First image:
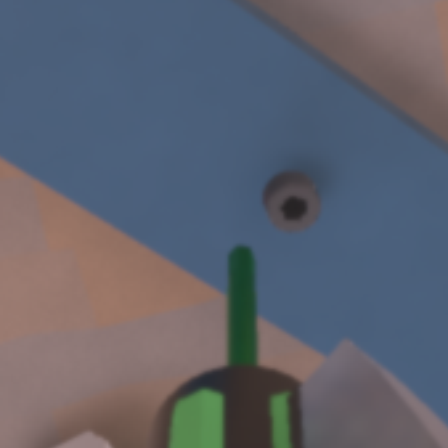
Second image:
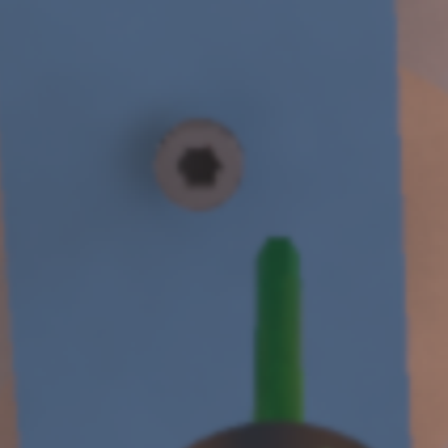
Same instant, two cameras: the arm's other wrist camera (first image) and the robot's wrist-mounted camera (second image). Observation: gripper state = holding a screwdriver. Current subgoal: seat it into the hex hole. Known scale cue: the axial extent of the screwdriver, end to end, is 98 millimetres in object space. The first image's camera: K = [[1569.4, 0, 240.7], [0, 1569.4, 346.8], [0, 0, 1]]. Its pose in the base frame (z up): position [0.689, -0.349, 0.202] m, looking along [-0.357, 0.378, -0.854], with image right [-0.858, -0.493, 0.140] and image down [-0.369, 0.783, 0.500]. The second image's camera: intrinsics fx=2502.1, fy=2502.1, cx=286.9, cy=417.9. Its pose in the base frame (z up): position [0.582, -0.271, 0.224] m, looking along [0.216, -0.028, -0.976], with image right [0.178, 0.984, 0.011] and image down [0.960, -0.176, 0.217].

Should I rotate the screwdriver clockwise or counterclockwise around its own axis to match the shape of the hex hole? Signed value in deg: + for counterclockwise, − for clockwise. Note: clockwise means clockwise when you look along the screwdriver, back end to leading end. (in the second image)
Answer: 2.7
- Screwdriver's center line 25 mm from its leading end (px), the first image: (242, 324)
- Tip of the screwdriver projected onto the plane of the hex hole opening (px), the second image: (277, 235)
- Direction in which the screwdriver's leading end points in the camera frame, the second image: [0.00, -0.39, 0.92]
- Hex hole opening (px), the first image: (294, 208)
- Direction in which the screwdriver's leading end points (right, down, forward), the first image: [0.00, -0.39, 0.92]
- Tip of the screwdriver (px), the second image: (278, 254)
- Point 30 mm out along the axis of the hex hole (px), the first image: (333, 307)

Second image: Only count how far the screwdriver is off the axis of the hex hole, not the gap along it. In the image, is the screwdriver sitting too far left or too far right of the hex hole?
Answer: Right

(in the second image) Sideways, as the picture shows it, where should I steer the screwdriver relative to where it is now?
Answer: Further left
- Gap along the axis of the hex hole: 11 mm

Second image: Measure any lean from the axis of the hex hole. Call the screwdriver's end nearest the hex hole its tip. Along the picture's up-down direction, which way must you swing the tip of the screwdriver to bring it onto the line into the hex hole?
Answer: Downward

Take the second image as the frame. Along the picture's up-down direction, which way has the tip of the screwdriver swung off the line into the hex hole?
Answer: Upward
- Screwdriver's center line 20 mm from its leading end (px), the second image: (278, 337)
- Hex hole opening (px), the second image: (198, 167)
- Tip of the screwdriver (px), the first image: (241, 256)
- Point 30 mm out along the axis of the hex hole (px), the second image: (190, 212)

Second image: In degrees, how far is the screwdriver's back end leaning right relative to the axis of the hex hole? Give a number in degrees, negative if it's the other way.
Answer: -0.4
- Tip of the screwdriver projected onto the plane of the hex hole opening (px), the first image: (230, 221)

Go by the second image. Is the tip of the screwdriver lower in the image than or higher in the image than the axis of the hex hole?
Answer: Lower

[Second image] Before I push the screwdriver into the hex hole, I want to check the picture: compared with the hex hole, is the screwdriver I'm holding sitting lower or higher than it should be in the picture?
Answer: lower

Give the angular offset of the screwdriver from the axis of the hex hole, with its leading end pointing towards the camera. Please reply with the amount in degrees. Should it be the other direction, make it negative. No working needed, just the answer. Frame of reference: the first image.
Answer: -9.3
